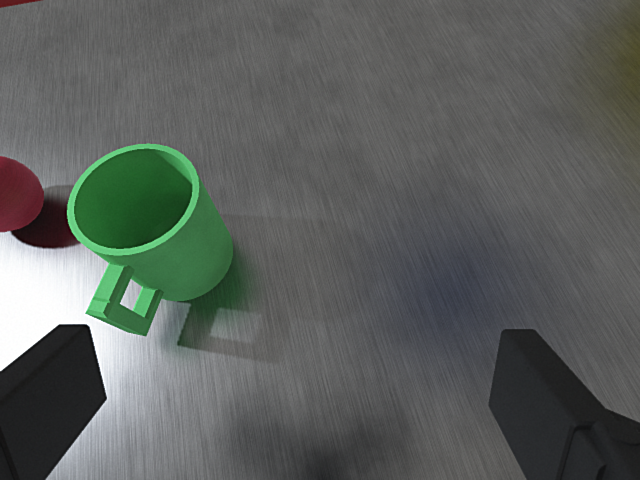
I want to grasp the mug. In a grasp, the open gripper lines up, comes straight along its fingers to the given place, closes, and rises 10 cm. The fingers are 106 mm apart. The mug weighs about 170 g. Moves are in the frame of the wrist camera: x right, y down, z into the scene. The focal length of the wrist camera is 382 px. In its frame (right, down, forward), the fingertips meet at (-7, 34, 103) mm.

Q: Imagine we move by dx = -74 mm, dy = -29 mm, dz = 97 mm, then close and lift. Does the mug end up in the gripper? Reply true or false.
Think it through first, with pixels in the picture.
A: Open fingertips: (64, 249) and (265, 250)
Their height above the table: 67 mm
Way in: clear.
The fingers overlap it by 13 mm from their tips.
Width at the pads: 49 mm
Once gripped, the pads press on it head-on.
Weight: about 170 g
Center of mass: (162, 242)
The pads can hold that.
Answer: true
